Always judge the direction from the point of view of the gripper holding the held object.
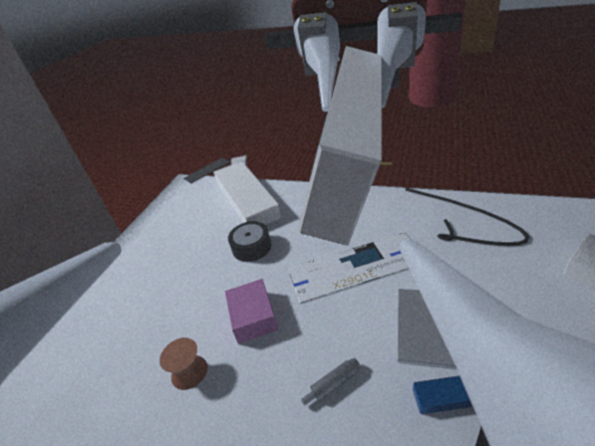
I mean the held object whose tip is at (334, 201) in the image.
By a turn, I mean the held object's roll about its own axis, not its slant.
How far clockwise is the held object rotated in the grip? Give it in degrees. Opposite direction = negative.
-19

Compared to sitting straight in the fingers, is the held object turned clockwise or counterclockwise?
Counterclockwise
